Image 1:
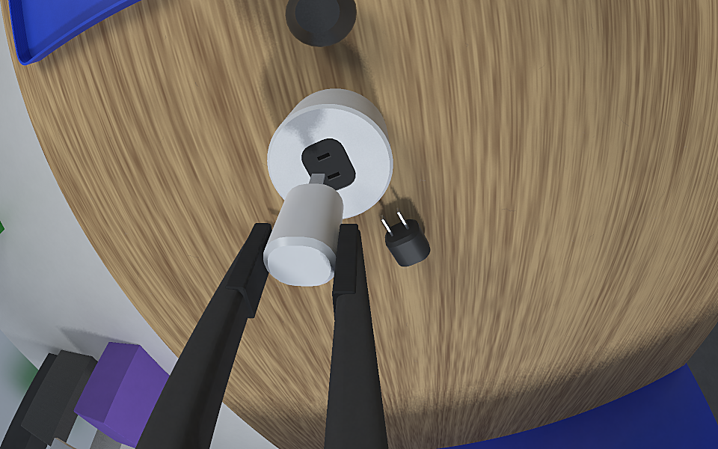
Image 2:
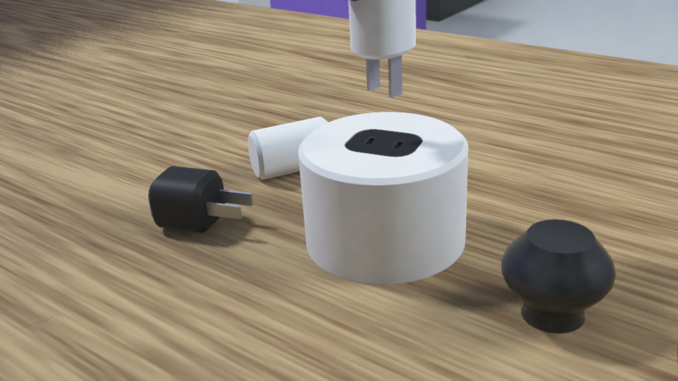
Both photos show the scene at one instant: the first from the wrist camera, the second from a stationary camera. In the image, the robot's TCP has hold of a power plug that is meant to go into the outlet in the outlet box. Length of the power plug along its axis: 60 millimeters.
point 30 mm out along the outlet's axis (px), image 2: (381, 74)
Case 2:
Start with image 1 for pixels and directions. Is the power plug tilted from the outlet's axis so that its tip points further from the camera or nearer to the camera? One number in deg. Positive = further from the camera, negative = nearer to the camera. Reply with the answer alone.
0.0
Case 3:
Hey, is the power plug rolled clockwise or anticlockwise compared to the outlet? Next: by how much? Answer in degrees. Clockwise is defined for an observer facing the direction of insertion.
23.5° clockwise
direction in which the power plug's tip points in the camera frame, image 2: [0.05, 0.88, 0.46]
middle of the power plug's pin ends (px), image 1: (319, 186)
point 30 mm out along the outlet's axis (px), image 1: (322, 192)
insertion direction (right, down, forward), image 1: [0.02, -0.54, 0.84]
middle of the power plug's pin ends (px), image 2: (384, 92)
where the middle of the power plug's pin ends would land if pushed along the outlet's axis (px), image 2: (385, 139)
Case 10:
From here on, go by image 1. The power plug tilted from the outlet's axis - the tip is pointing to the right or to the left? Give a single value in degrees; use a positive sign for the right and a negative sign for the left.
0.0
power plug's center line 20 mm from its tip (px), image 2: (383, 45)
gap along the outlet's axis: 2.1 cm
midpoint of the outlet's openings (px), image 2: (383, 142)
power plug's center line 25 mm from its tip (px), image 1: (312, 212)
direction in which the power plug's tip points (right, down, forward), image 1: [0.02, -0.54, 0.84]
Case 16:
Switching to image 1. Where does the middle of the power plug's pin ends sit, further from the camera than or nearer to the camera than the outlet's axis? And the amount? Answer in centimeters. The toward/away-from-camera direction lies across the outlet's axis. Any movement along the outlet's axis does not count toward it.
0.2 cm further
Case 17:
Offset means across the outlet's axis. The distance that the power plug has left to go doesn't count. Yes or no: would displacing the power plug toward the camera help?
Yes
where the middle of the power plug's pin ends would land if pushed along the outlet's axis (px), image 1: (324, 168)
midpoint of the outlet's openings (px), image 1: (328, 166)
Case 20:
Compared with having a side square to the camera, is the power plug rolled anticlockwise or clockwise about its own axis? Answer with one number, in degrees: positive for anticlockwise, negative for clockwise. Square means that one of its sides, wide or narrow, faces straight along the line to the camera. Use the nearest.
17.1
